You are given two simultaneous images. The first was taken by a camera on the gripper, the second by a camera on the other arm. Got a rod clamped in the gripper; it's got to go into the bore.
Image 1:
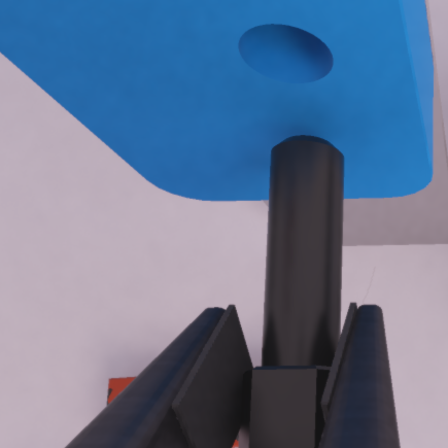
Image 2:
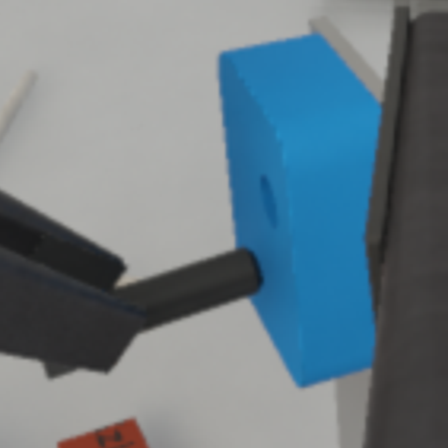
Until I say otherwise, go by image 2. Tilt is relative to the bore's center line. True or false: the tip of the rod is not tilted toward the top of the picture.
False
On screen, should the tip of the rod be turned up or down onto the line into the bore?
down
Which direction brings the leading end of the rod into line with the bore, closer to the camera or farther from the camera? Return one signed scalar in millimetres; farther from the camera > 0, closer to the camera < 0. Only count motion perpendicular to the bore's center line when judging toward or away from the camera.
-10.3
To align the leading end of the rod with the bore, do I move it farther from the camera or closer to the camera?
Closer
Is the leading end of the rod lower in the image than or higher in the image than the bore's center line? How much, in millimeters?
12.6 mm lower
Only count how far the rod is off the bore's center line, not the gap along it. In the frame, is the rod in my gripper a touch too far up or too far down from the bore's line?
down
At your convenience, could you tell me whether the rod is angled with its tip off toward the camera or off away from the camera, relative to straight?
Toward
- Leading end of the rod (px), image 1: x=308, y=146
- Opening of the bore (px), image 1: x=286, y=55
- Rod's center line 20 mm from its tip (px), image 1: x=304, y=278
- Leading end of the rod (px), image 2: x=257, y=267
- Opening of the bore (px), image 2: x=268, y=201
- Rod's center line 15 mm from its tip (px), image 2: x=187, y=290
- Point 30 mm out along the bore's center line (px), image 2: x=121, y=237
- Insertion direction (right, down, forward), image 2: [0.90, -0.19, 0.40]
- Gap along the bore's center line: 3.2 mm
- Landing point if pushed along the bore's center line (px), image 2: x=272, y=263
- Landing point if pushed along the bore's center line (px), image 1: x=309, y=126
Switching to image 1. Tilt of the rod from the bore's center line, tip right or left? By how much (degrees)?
1° left
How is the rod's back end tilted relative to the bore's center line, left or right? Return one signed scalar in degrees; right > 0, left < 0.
1
